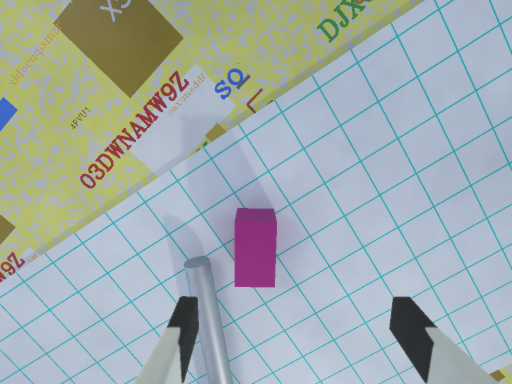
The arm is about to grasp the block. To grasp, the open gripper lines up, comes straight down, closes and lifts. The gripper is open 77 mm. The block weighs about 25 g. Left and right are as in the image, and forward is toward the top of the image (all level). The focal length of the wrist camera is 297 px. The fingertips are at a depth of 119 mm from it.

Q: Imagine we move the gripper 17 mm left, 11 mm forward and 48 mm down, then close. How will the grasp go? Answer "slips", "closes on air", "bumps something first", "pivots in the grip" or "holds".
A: closes on air
